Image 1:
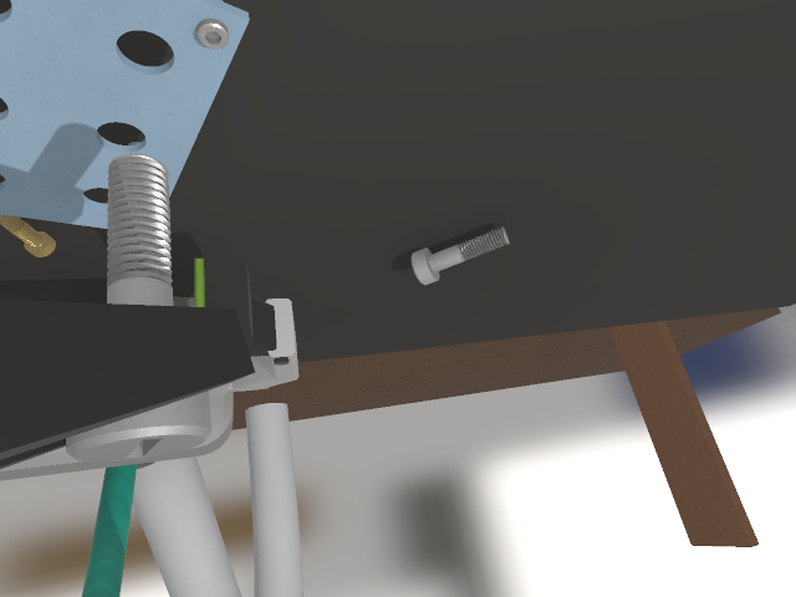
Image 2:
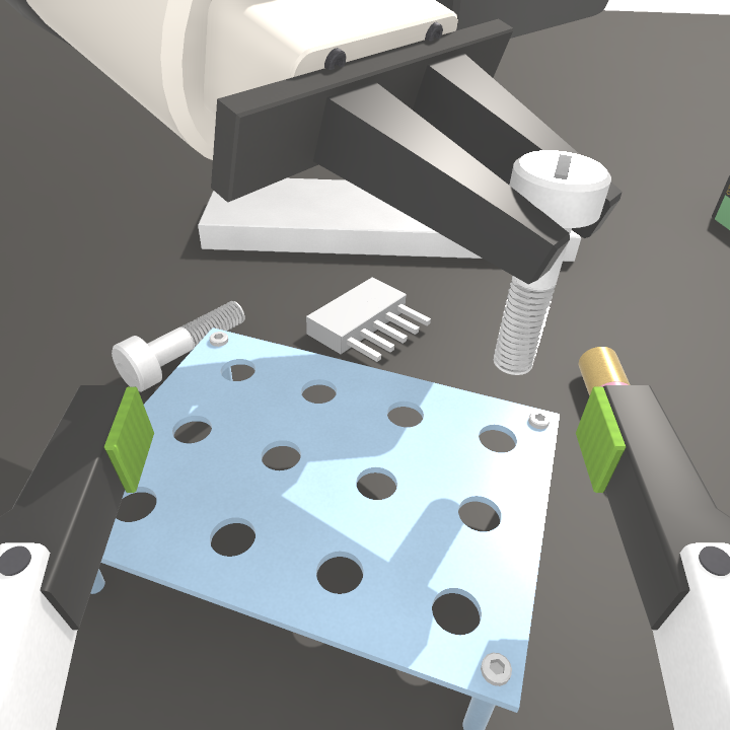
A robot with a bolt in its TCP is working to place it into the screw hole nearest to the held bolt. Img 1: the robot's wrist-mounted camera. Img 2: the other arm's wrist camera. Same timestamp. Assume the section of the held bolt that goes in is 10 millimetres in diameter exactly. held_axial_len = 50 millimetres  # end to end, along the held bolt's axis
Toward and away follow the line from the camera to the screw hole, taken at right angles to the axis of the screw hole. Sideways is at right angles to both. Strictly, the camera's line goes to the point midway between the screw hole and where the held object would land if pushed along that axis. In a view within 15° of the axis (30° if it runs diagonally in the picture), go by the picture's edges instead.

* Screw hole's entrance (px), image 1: (145, 53)
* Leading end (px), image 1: (139, 170)
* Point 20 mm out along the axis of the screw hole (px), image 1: (146, 130)
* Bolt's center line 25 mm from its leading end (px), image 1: (140, 292)
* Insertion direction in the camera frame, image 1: [-0.20, -0.91, 0.37]
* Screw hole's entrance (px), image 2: (497, 438)
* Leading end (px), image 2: (512, 363)
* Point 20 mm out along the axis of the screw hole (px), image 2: (511, 385)
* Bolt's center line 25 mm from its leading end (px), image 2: (534, 277)
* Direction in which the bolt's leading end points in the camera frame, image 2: [-0.04, 0.77, 0.64]
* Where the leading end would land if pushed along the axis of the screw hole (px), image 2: (493, 440)
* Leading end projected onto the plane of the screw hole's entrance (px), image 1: (138, 57)
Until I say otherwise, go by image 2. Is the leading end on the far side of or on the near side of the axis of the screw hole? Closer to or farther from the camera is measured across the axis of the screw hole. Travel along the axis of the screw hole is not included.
Near side
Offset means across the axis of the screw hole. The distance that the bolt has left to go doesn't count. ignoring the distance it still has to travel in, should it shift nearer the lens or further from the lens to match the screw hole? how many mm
further from the lens, 1.5 mm
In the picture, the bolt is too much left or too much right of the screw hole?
Too much left
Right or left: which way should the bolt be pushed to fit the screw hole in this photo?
It should be pushed to the right.
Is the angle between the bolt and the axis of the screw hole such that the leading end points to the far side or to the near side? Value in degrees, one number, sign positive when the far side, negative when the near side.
-1
